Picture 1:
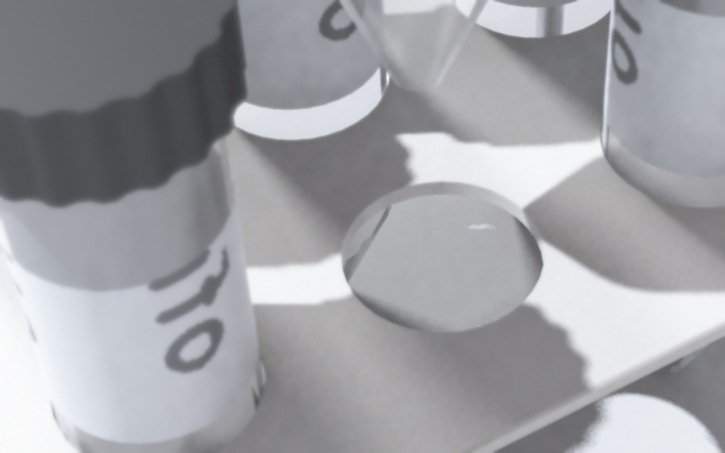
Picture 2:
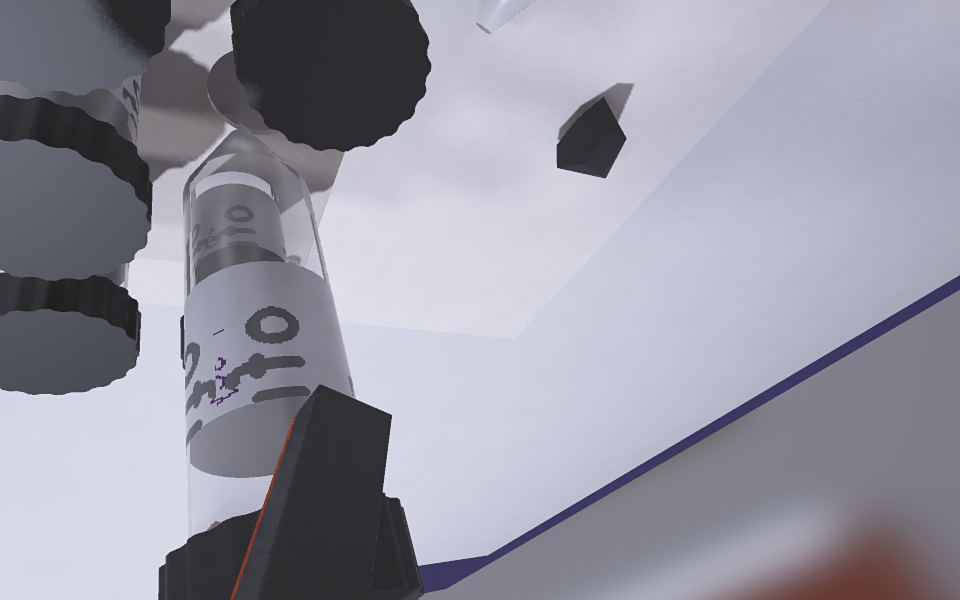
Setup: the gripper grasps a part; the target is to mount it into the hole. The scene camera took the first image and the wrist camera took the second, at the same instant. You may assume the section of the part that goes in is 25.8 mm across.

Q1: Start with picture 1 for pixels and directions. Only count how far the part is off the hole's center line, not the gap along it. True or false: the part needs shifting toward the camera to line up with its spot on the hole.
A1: True

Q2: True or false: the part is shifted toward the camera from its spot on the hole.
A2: False

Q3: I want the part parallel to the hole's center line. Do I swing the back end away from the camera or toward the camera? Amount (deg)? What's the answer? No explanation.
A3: 0°

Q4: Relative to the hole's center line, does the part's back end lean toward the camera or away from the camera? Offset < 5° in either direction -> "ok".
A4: ok

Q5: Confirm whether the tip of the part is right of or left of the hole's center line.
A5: left

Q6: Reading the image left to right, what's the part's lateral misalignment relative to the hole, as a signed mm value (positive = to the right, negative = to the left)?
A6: -2.3 mm
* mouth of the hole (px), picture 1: (442, 253)
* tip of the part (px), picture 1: (418, 73)
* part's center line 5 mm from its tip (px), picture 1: (416, 42)
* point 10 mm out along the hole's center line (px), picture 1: (441, 200)
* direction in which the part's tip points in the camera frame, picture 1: [0.05, 0.68, 0.73]
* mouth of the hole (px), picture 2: (259, 93)
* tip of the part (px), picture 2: (242, 140)
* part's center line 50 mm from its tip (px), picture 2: (261, 293)
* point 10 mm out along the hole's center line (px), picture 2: (263, 113)
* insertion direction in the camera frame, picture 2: [-0.33, -0.76, 0.57]
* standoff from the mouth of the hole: 26.1 mm
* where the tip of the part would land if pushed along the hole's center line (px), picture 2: (235, 84)
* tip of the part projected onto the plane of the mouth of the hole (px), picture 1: (423, 219)
